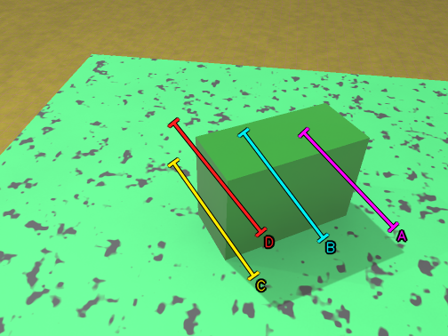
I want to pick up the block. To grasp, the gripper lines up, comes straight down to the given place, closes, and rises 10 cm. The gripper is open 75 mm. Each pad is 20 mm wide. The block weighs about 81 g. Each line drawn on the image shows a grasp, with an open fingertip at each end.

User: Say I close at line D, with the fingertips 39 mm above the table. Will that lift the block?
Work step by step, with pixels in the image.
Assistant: Open fingertips: (173, 122) and (261, 232)
Way in: clear.
The fingers overlap it by 7 mm from their tips.
Width at the pads: 30 mm
Once gripped, the pads press on it head-on.
Weight: about 81 g
Center of mass: (276, 179), 29 mm horizontally from the middle of where it's gripped
The pads can hold that.
Answer: Yes
